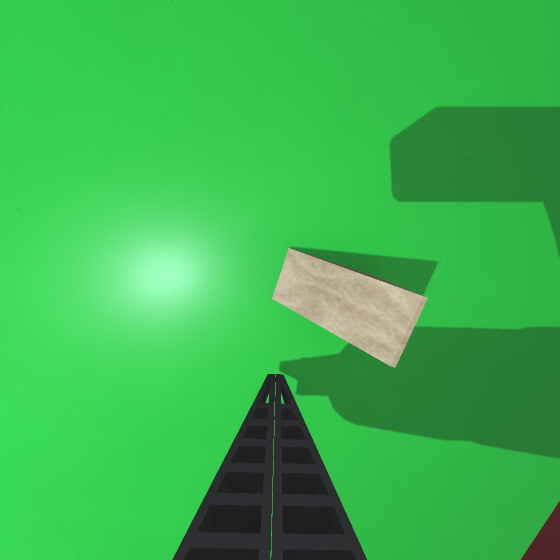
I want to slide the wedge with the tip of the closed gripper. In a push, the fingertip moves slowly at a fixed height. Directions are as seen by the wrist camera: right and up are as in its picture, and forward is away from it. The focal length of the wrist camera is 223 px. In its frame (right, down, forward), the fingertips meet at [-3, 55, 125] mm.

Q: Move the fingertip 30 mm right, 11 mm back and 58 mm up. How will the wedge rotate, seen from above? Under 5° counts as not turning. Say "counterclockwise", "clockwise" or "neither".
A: clockwise

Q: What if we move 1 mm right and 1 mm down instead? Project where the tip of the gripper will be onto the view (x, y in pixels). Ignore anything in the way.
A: [278, 380]
